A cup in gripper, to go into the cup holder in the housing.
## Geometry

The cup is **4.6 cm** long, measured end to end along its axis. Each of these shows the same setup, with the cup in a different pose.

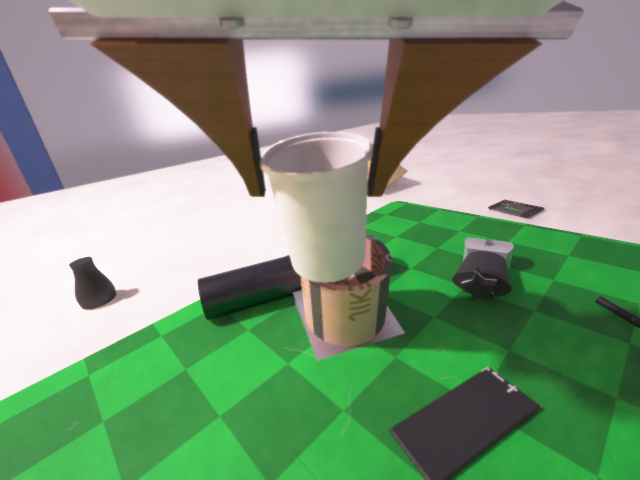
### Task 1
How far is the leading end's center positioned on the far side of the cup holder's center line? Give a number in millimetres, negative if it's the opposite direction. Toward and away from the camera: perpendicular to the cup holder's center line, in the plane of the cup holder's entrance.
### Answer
-3.9

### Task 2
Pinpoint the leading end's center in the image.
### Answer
(328, 256)

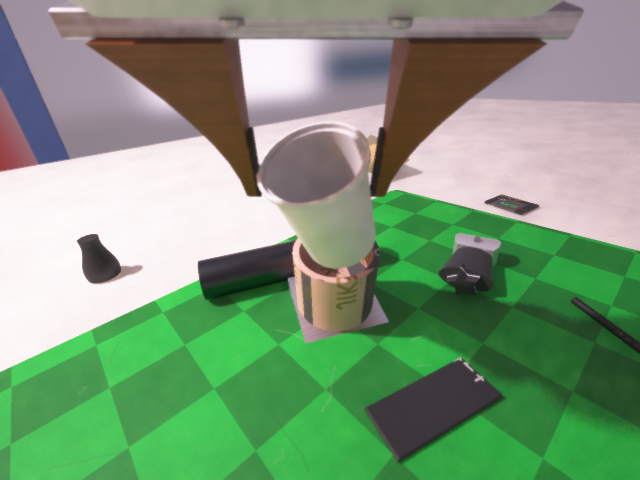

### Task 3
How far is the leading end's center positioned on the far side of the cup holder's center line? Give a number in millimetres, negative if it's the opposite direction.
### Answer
-1.4

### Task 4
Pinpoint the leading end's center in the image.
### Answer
(340, 237)

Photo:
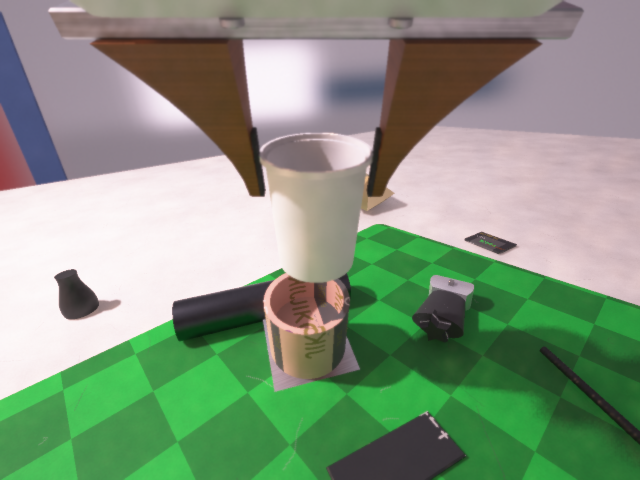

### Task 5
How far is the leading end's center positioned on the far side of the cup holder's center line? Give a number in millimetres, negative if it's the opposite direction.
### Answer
-0.3

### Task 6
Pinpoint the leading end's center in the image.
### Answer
(316, 257)

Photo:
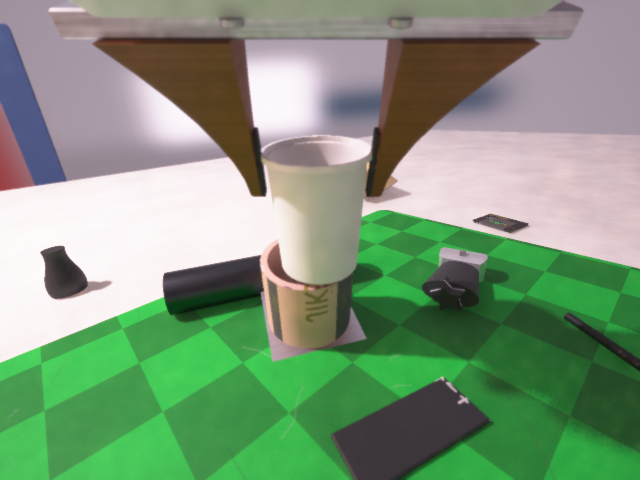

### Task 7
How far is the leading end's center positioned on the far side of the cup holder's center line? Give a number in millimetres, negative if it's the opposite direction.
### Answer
-4.6

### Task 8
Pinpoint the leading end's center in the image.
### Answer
(319, 260)

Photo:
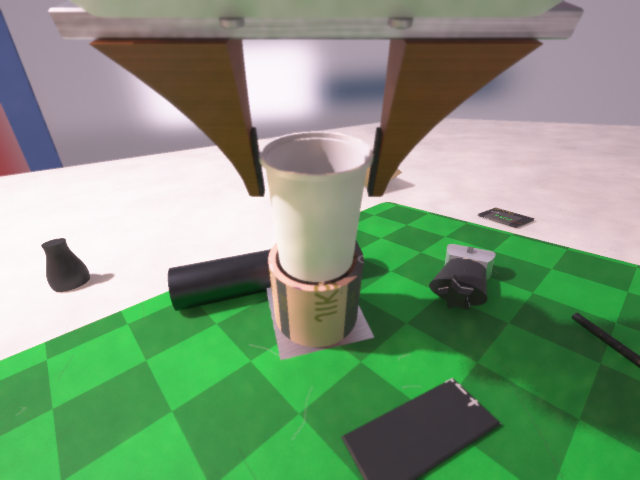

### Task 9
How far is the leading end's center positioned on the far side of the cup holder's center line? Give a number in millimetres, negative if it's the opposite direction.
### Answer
0.0

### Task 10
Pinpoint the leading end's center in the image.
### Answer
(316, 255)

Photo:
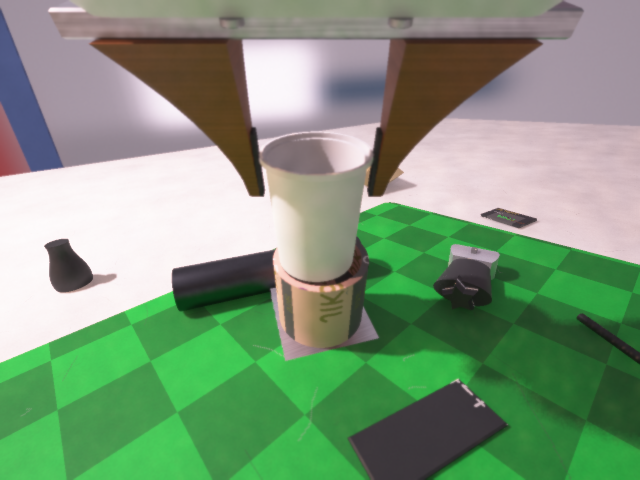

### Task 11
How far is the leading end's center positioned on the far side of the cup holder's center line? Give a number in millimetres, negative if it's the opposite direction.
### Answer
0.3

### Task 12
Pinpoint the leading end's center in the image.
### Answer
(316, 255)

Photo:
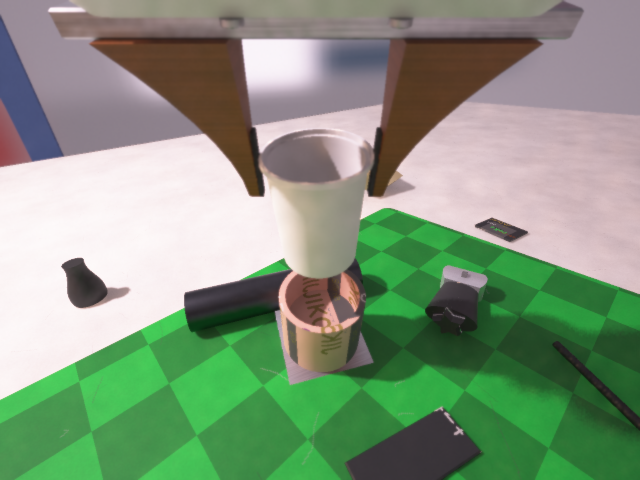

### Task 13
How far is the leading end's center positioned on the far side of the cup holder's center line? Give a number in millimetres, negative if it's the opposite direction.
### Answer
6.1

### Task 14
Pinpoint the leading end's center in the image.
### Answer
(319, 250)

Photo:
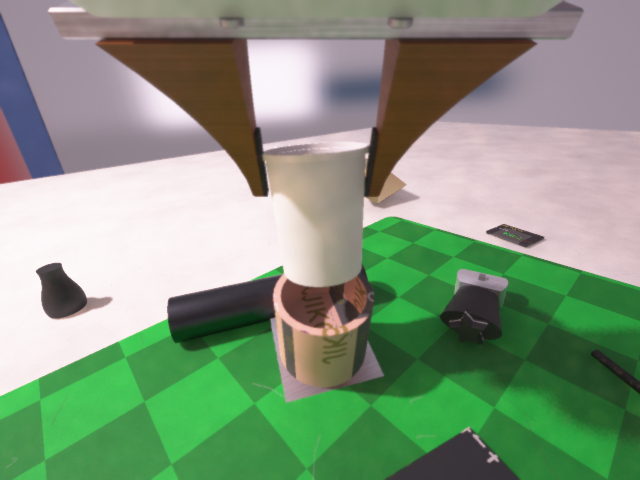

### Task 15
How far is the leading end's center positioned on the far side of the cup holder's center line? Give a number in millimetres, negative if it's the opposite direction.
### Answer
5.8

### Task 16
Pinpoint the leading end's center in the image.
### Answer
(322, 266)
